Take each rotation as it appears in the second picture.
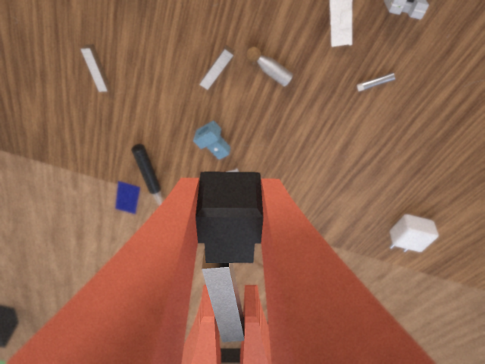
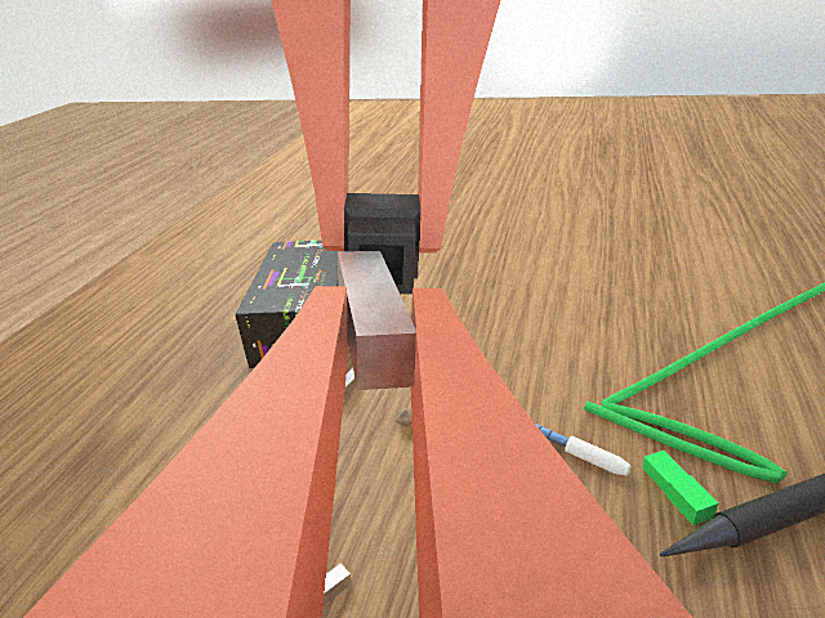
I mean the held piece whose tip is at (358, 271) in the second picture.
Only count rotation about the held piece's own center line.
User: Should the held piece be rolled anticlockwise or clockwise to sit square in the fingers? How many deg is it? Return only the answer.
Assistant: 0 degrees
